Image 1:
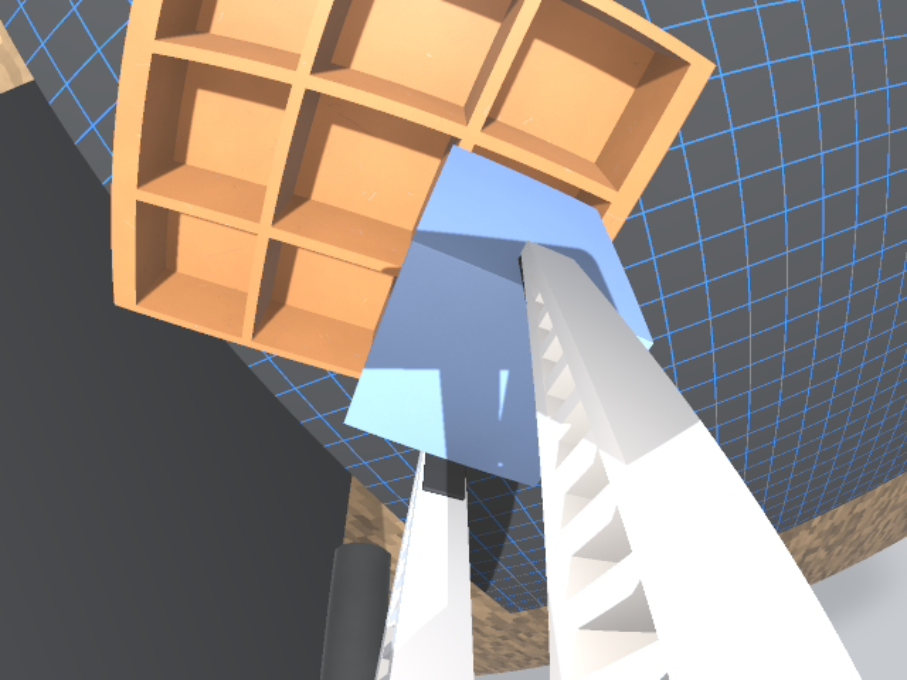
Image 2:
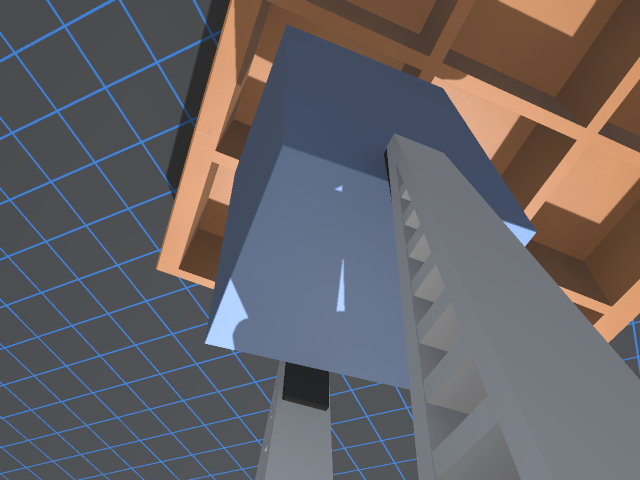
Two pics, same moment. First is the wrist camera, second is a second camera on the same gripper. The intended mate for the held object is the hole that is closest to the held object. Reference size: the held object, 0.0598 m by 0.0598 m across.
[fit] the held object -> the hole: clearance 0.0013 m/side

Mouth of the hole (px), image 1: (513, 237)
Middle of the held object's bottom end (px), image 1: (494, 241)
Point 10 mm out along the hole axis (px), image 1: (516, 248)
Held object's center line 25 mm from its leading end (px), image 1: (493, 270)
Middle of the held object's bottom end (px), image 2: (334, 132)
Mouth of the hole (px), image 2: (312, 113)
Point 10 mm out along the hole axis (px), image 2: (310, 122)
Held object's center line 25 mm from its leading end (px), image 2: (339, 164)
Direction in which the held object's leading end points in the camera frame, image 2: [-0.04, -0.60, 0.80]
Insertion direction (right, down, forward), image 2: [0.07, -0.55, 0.83]
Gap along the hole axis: 11 mm
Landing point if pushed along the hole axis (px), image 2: (335, 122)
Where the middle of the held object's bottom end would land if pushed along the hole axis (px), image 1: (492, 229)
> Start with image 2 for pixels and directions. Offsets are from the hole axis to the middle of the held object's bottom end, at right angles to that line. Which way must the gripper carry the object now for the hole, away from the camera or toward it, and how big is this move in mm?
Toward the camera, 2 mm.
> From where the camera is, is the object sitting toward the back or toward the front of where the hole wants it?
back
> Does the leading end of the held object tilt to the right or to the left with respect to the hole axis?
Left
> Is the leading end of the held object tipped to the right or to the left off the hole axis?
Left
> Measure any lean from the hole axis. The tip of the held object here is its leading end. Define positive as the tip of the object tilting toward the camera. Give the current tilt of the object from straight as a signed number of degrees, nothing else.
2
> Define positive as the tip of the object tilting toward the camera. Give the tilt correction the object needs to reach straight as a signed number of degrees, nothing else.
-2
